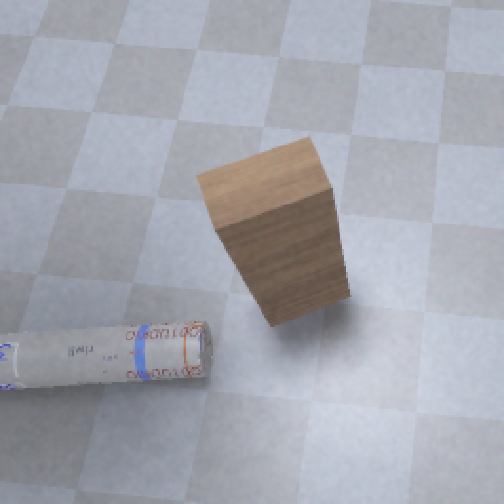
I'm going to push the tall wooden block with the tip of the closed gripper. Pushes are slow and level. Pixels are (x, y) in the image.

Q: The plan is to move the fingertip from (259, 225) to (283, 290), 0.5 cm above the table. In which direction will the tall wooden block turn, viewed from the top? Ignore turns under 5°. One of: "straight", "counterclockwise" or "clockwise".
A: counterclockwise
